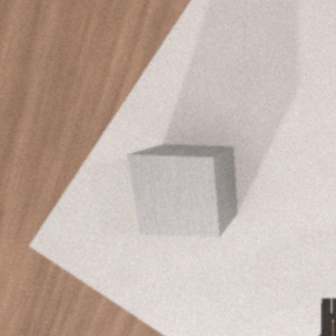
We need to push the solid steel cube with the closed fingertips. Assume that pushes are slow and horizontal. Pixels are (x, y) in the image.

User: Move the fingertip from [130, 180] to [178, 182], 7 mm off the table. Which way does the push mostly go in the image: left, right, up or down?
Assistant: right

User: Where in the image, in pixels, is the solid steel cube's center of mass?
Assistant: [189, 188]

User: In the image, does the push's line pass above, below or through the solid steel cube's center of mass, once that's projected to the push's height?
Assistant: Through it

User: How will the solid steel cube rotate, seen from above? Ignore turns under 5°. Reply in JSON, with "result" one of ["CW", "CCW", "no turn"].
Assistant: {"result": "no turn"}
